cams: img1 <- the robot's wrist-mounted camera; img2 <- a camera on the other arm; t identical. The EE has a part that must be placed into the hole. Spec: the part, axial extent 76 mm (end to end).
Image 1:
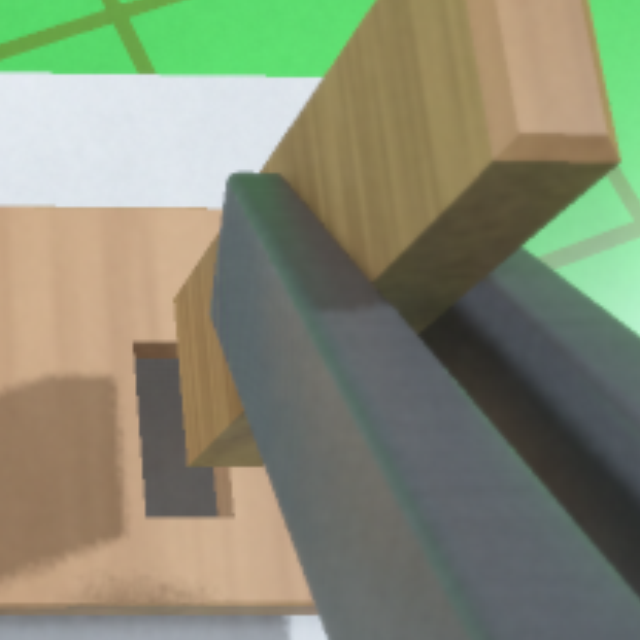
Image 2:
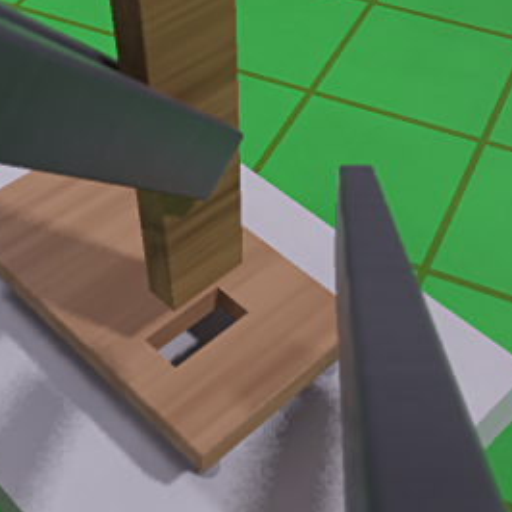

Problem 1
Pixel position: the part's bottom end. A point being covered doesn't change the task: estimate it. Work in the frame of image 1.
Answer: [213, 384]

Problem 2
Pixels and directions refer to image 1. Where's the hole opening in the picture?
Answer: [182, 427]

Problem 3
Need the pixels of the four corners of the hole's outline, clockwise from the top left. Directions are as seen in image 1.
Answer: [132, 341], [217, 341], [234, 518], [145, 518]

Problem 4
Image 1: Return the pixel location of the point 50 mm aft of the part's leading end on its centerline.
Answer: [384, 190]

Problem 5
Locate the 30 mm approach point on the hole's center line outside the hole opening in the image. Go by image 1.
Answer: [257, 344]

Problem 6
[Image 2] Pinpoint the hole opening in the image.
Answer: [197, 325]

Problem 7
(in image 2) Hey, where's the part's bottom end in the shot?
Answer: [197, 280]

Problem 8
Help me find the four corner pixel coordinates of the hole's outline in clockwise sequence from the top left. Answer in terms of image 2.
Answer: [144, 339], [217, 286], [248, 312], [175, 368]

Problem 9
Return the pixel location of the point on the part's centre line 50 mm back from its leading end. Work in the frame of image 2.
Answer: [180, 79]

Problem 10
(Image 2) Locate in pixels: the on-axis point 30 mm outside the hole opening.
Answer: [189, 227]

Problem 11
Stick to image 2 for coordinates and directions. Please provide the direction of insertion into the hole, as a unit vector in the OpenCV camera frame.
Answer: [-0.01, 0.69, 0.72]

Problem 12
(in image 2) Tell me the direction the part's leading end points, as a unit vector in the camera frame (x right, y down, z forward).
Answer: [-0.01, 0.69, 0.72]

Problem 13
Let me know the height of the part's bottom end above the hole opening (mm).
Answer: 14.0 mm

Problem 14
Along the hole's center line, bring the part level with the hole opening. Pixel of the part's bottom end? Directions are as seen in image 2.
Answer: [200, 323]

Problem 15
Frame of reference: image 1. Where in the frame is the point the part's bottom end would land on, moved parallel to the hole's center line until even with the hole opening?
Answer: [182, 420]

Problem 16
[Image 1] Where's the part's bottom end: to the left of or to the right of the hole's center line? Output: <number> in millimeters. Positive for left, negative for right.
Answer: 0.0

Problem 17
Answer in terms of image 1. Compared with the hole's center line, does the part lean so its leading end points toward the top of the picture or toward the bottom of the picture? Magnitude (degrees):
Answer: 0 degrees

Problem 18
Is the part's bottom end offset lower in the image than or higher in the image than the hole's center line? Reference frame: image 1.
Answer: Higher

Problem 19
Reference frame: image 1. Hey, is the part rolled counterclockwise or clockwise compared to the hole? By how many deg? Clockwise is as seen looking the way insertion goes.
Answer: 0 degrees

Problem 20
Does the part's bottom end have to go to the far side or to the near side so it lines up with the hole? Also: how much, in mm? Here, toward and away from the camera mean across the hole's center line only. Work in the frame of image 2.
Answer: Near side, 0.5 mm

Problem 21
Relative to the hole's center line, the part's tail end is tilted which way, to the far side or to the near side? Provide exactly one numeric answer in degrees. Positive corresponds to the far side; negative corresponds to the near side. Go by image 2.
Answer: 0

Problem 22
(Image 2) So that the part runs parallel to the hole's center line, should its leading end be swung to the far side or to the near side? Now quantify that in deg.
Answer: 0 degrees
